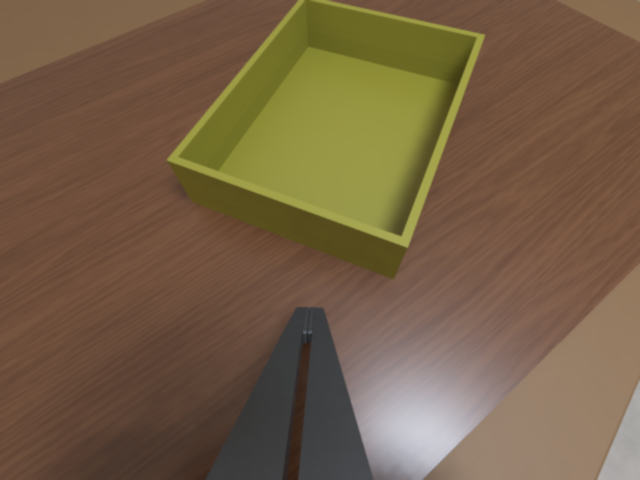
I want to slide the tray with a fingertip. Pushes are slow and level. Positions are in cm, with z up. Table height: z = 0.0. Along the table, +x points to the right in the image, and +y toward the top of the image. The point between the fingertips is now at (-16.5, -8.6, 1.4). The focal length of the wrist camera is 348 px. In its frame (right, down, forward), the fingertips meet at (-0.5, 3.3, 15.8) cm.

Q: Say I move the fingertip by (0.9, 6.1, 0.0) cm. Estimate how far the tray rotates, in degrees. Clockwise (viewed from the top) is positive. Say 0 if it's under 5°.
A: 0

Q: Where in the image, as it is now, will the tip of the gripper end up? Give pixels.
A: (328, 200)
